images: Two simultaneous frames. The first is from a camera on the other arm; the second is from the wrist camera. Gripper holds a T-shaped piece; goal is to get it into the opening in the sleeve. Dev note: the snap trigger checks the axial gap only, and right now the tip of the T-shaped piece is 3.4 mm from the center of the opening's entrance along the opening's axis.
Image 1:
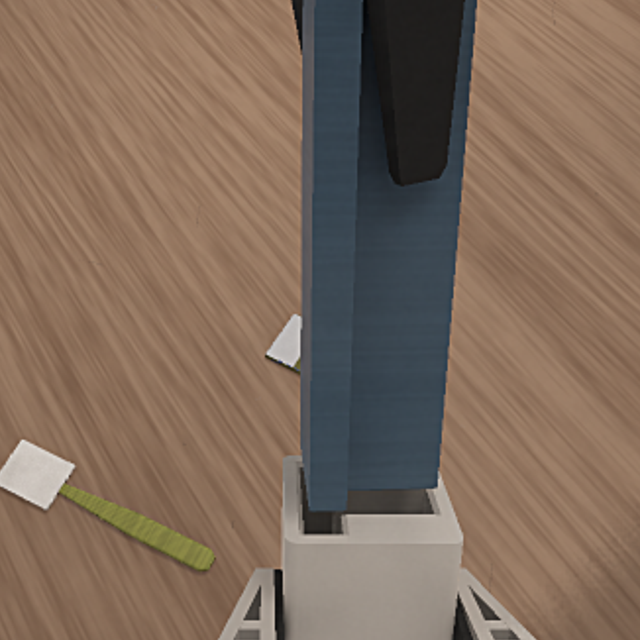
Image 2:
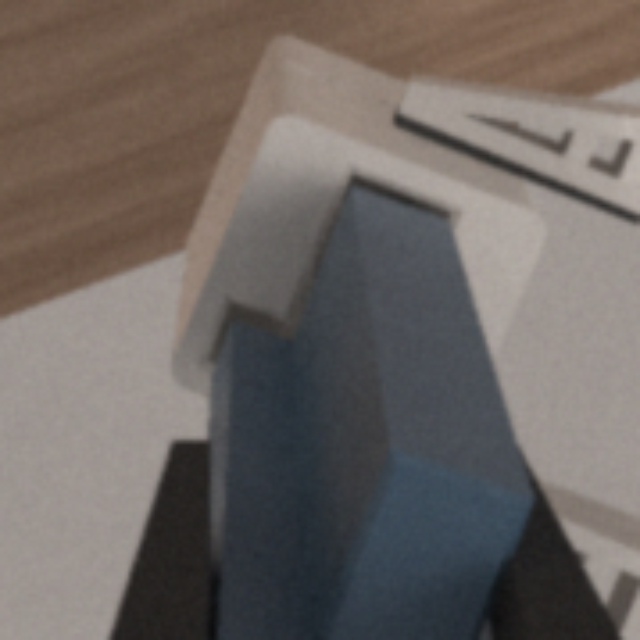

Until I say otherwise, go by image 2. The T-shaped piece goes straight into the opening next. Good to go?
Yes. It's lined up and straight, so push it straight in.
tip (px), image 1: [367, 477]
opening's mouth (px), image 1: [365, 495]
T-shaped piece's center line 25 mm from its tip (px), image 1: [373, 332]
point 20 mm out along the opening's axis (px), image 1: [371, 383]
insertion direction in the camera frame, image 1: [0.00, 0.92, 0.39]
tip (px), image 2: [359, 308]
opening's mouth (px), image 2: [358, 300]
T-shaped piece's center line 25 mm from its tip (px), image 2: [371, 394]
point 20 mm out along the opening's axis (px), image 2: [366, 362]
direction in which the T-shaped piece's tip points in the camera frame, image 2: [0.01, -0.10, 0.99]
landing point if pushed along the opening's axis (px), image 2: [358, 298]
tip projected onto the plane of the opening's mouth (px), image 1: [366, 495]
